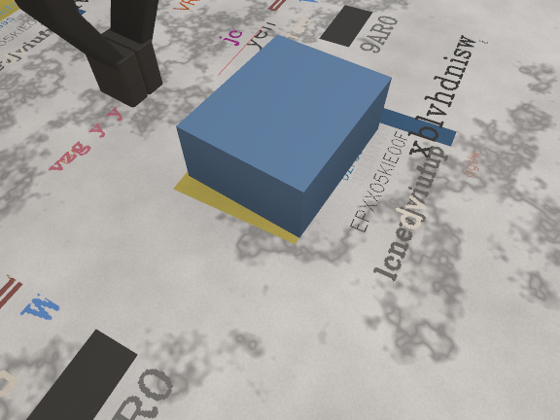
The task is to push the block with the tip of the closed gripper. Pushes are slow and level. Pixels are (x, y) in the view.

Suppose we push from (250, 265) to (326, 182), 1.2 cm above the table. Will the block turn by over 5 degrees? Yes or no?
Yes
